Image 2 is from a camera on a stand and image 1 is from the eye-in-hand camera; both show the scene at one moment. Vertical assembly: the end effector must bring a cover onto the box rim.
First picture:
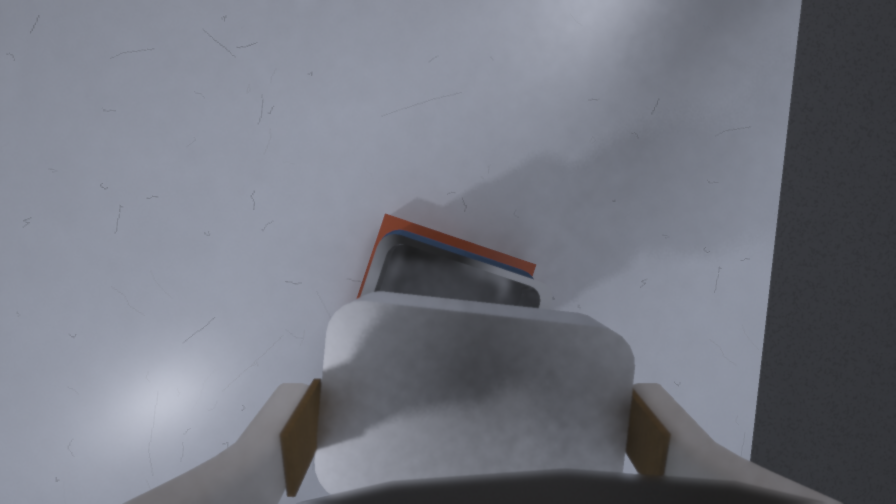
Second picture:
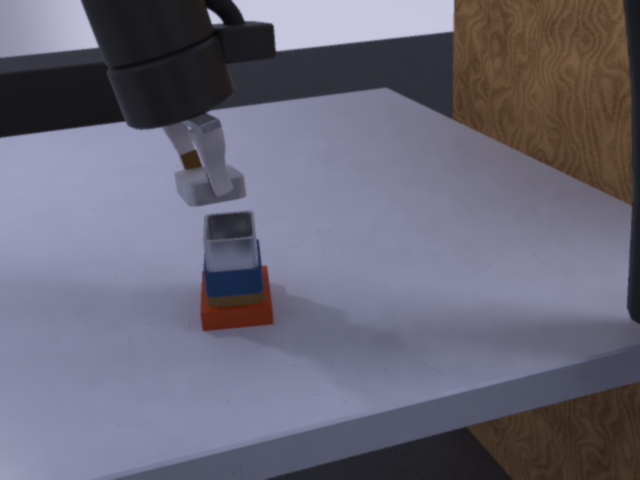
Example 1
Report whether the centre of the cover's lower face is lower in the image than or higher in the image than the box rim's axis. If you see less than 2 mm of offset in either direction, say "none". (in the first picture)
Lower
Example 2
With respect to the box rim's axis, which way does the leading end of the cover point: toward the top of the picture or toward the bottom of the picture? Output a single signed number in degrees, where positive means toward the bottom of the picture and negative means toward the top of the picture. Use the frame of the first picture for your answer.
0
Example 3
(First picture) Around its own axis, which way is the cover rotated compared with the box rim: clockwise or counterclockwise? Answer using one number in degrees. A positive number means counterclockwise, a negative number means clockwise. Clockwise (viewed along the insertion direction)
13
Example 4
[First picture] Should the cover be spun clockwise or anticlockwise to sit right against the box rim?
clockwise
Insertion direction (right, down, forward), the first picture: [-0.07, -0.02, 1.00]
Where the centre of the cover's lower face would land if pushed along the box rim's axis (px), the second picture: [214, 229]
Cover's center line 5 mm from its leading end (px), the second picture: [209, 187]
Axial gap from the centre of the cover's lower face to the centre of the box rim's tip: 27.1 mm
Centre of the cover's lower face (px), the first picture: [470, 386]
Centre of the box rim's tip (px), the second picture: [229, 225]
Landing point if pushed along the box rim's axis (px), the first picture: [459, 353]
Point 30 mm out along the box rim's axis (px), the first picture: [462, 340]
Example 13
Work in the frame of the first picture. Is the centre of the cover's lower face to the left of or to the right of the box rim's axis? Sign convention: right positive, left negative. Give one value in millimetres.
2.1
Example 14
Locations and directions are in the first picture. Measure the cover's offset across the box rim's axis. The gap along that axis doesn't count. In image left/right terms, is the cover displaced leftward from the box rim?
No
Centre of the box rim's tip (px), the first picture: [452, 315]
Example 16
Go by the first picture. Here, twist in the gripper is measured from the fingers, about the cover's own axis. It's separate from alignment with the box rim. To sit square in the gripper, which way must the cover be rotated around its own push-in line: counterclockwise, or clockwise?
It must be rotated counterclockwise, by 6 degrees.
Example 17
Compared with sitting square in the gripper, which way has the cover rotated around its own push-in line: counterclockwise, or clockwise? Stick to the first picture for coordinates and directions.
It has rotated clockwise, by 6 degrees.
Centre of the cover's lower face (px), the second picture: [211, 194]
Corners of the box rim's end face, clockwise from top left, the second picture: [204, 214], [253, 209], [256, 238], [202, 242]
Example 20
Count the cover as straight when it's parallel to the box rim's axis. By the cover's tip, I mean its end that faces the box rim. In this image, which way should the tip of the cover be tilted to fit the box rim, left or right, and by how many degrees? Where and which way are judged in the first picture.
Left, 7 degrees
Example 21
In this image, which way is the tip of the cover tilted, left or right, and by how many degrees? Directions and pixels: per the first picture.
Right, 7 degrees
